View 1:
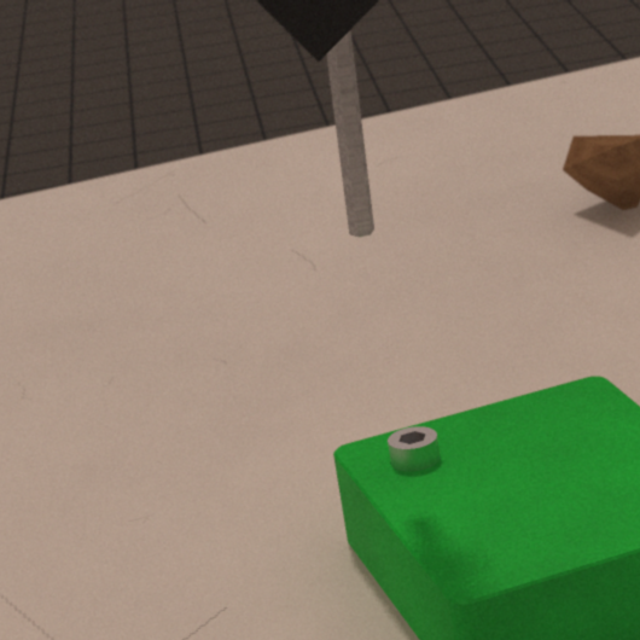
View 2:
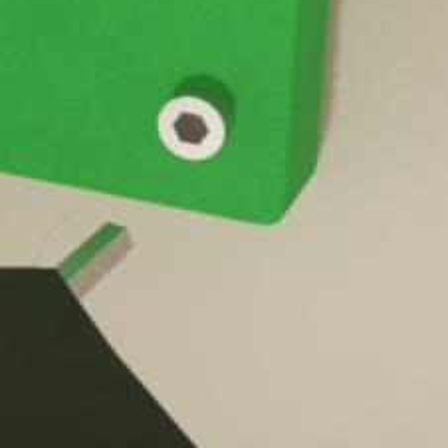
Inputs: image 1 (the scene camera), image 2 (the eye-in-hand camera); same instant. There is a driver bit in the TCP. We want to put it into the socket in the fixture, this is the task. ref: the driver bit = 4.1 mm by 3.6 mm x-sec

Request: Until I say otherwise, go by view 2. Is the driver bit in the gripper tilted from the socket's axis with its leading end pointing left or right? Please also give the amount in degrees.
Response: Right, 1°
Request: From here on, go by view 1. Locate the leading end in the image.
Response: (362, 233)
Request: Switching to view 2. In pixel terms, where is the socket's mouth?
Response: (190, 128)
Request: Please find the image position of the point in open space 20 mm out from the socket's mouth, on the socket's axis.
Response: (137, 180)
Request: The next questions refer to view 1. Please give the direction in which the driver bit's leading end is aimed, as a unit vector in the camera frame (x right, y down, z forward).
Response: [0.09, 0.91, 0.41]
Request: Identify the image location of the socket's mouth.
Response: (412, 437)
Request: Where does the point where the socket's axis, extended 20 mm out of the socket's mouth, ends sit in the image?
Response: (396, 325)
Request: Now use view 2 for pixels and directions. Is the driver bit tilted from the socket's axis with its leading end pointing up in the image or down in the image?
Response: Down
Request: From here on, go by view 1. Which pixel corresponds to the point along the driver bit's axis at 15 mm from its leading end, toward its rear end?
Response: (350, 142)
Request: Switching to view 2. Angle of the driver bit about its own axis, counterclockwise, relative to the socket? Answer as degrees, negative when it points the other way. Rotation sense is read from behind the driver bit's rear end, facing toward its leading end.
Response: -4
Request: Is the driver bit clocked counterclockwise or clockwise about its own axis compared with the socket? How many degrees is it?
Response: Clockwise, 4°
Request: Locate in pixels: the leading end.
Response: (115, 239)
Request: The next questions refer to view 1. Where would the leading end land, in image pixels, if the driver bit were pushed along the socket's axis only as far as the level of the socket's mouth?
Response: (393, 443)
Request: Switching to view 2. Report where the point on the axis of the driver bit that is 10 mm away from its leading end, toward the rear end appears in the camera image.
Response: (78, 273)
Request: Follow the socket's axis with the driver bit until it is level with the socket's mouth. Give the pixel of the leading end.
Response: (217, 132)
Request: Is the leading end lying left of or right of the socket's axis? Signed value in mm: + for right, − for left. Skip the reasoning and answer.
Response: +3.3
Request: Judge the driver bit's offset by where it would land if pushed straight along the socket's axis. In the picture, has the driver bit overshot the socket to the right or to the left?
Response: It has overshot to the right.
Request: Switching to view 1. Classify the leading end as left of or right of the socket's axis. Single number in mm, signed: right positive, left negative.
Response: -3.1
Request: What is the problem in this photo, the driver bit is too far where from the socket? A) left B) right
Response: A
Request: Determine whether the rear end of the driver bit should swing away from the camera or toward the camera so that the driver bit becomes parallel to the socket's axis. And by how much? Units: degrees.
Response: Away, 2°
